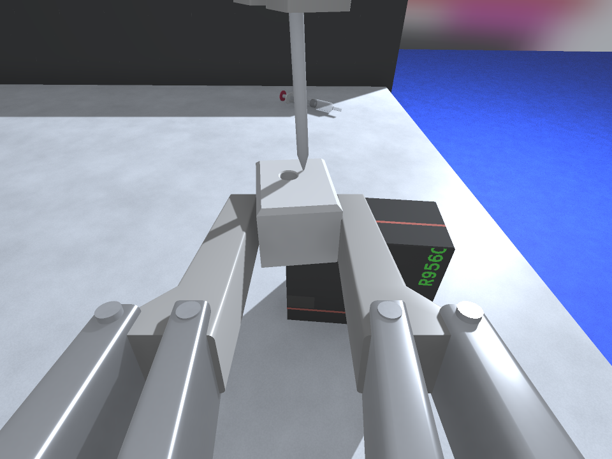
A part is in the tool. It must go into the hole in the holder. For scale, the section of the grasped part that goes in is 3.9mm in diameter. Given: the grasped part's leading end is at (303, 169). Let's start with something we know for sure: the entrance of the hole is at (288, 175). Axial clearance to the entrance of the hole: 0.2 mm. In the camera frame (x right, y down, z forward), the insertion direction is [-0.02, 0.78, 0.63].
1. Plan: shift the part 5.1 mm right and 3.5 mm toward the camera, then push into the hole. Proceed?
Not yet. That move goes the wrong way. Swing the part's tail end 3° right, pivoting on its tip. Move the part 5.1 mm left and 3.5 mm toward the camera. Then push it straight in.

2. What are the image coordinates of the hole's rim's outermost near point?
(288, 179)

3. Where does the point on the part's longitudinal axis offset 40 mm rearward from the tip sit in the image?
(297, 38)

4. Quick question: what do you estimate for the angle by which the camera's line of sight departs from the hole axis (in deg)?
60°

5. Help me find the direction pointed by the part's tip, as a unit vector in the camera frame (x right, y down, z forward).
[0.04, 0.76, 0.65]

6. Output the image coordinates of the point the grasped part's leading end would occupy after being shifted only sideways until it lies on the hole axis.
(288, 174)

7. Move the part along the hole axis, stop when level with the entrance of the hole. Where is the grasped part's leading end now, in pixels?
(303, 170)
